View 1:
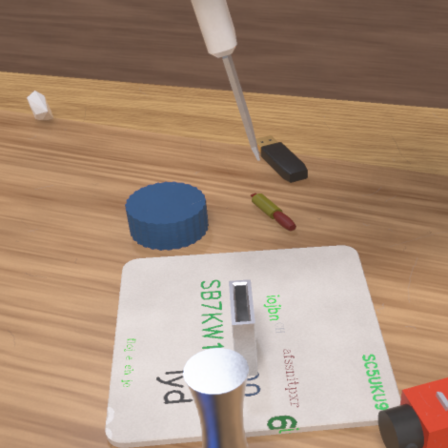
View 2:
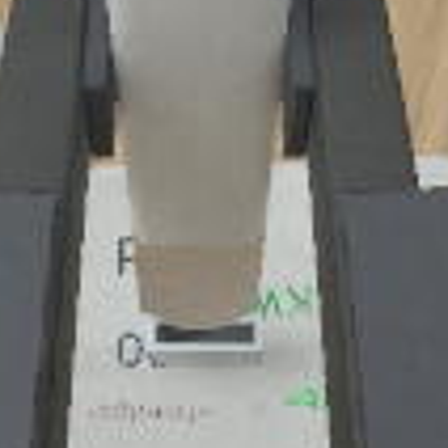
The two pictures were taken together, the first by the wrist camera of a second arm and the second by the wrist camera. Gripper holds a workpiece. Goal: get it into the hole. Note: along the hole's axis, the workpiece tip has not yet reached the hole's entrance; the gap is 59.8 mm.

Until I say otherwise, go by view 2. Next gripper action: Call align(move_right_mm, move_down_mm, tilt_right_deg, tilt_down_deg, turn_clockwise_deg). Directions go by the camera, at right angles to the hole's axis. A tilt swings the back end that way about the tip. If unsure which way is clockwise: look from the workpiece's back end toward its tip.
align(-2.0, -9.1, -3, 14, 0)

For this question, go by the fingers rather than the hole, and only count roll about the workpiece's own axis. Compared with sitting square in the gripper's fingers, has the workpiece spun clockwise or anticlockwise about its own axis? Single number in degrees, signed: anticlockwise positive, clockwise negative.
0
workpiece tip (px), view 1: (258, 156)
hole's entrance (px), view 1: (241, 301)
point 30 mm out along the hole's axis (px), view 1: (236, 236)
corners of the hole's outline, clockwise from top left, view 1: (234, 283), (245, 283), (249, 320), (237, 320)
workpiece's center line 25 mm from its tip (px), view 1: (235, 84)
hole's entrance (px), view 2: (204, 333)
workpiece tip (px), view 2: (198, 326)
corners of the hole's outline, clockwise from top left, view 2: (157, 324), (252, 323), (252, 341), (156, 342)
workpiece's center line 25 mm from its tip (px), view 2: (198, 262)
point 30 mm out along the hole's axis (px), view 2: (197, 309)
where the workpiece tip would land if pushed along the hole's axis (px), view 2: (213, 370)
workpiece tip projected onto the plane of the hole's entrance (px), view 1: (264, 296)

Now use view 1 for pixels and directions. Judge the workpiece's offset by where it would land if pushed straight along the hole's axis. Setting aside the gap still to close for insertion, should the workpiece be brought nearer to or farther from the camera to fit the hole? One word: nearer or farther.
nearer

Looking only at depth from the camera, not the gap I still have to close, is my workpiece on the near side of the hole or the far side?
It's on the far side.
